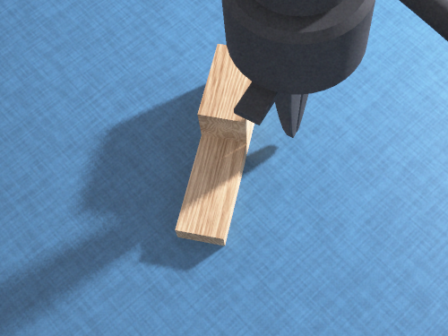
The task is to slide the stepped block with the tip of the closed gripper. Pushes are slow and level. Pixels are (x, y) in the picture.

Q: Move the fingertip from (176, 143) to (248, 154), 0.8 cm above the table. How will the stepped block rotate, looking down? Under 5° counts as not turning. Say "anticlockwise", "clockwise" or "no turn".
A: anticlockwise
